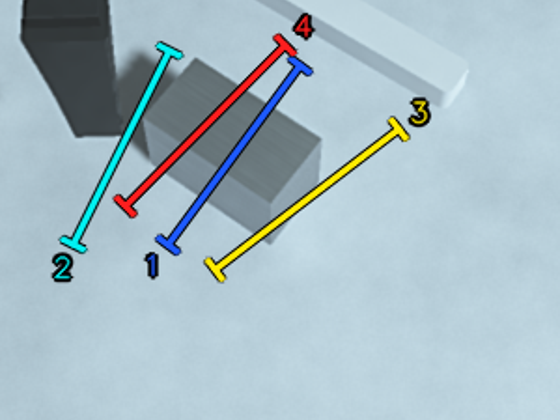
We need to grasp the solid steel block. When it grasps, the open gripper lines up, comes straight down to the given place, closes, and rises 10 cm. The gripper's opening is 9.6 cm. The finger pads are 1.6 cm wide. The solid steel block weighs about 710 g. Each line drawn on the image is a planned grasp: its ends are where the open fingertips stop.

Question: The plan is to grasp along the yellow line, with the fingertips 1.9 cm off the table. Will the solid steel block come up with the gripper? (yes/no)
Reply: no
